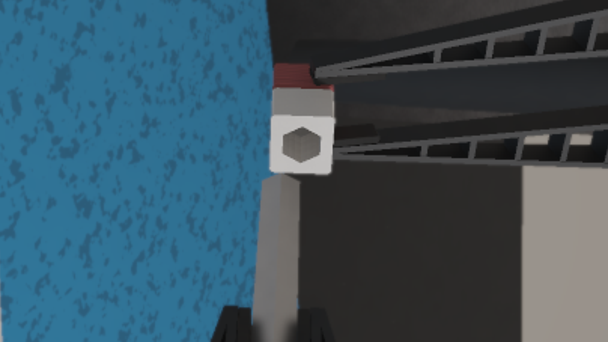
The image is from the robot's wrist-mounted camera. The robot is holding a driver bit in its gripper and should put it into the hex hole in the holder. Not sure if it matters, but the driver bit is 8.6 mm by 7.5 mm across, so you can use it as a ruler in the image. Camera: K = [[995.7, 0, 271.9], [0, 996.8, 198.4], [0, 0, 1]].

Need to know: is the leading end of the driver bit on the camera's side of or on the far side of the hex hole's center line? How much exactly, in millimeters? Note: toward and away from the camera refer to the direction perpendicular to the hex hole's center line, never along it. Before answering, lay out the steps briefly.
Tip at (280, 188), hex hole at (301, 145)
Gap along the axis ≈ 17.3 mm
Pushed straight in, it lands at (282, 141)
Its miss has a component of 3.8 px towards the camera
Scale that way ≈ 3.91 px/mm
Offset = 3.8 / 3.91 = 1.0 mm
Answer: 1.0 mm to the camera's side
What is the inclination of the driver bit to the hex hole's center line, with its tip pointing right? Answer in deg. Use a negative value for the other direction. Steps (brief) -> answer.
Tip at (280, 188)
30 mm back along its center line: (276, 288)
If it were straight, that would be at (277, 288)
The difference has a component of 1.4 px left
At about 5.68 px/mm, that's 1.4 / 5.68 = 0.2 mm
Its back end leans asin(0.2 / 30) = 0° that way
Answer: 0
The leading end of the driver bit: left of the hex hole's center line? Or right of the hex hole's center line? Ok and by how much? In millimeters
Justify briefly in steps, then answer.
Tip at (280, 188), hex hole at (301, 145)
Gap along the axis ≈ 17.3 mm
Pushed straight in, it lands at (282, 141)
Its miss has a component of 19.3 px left
Scale that way ≈ 4.67 px/mm
Offset = 19.3 / 4.67 = 4.1 mm
Answer: 4.1 mm left
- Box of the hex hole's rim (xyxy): [282, 127, 321, 162]
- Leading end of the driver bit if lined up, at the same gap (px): (301, 192)
